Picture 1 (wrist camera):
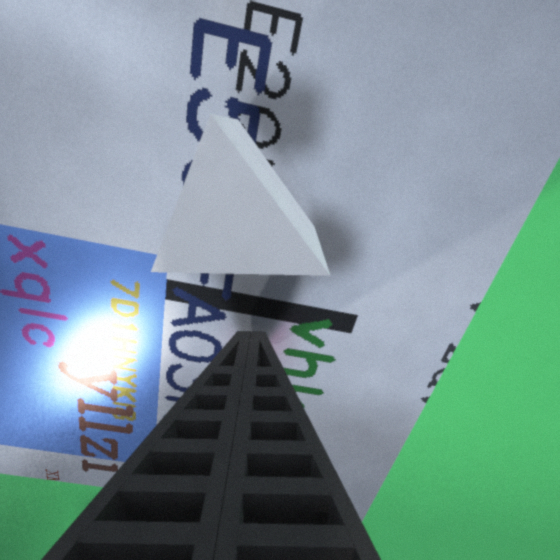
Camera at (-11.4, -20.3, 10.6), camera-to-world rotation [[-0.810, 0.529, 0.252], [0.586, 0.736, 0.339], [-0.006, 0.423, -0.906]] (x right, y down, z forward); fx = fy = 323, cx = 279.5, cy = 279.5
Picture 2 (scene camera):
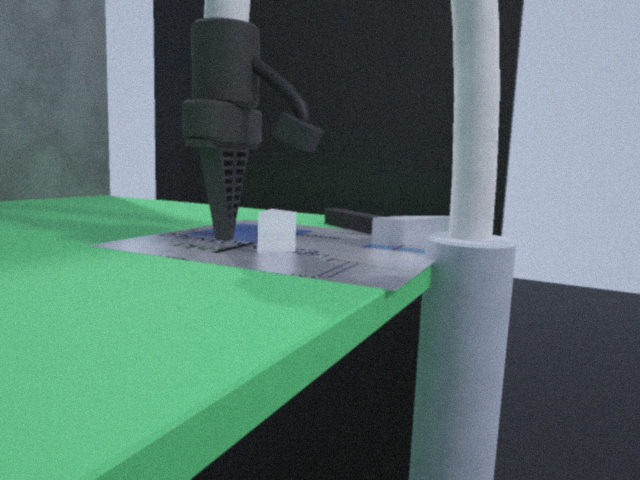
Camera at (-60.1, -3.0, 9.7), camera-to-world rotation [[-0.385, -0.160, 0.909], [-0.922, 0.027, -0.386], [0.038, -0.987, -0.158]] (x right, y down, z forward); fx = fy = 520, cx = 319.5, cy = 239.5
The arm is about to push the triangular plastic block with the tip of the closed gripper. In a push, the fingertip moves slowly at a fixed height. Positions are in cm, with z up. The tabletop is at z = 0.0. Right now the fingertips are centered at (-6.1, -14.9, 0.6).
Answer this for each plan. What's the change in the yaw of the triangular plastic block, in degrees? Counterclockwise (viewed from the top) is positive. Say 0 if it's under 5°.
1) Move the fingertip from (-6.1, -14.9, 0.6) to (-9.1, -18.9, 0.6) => 0
